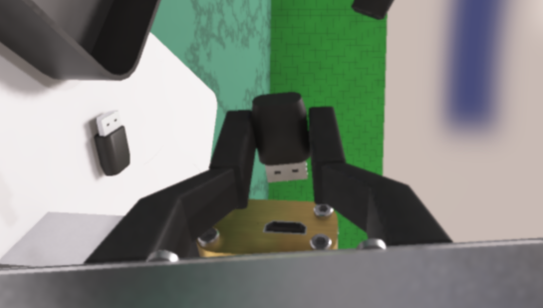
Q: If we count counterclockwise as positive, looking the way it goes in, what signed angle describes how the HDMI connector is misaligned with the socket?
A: 8°

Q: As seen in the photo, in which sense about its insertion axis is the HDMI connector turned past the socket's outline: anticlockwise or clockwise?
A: anticlockwise

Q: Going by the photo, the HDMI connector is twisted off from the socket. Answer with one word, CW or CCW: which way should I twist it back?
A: CW

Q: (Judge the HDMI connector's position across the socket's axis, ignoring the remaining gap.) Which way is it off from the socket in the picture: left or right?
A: Right

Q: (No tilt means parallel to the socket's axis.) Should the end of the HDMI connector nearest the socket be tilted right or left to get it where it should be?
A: left

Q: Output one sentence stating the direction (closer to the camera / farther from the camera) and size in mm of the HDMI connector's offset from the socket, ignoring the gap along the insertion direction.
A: The HDMI connector is 9.0 mm farther from the camera.

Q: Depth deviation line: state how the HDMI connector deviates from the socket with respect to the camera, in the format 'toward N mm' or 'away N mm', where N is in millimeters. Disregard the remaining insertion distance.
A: away 9.0 mm

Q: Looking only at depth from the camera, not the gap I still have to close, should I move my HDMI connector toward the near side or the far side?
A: Toward the near side.
